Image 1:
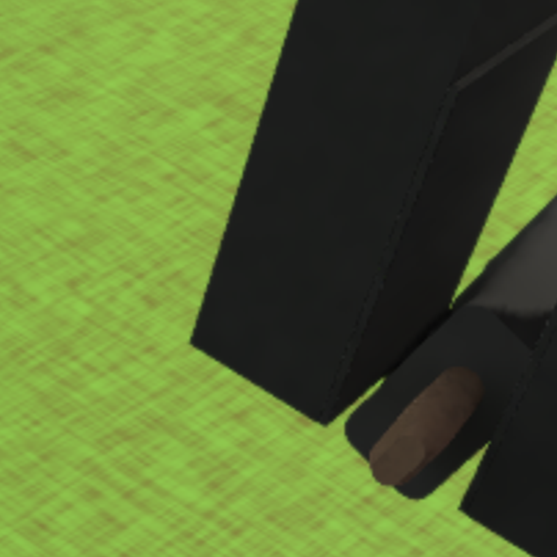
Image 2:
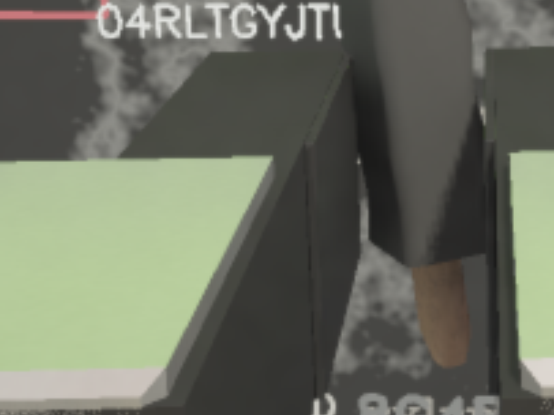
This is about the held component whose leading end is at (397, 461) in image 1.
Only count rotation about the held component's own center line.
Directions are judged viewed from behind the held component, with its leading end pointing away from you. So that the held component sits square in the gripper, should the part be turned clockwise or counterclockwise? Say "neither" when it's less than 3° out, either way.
clockwise
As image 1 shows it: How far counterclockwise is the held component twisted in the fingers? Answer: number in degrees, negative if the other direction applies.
-19
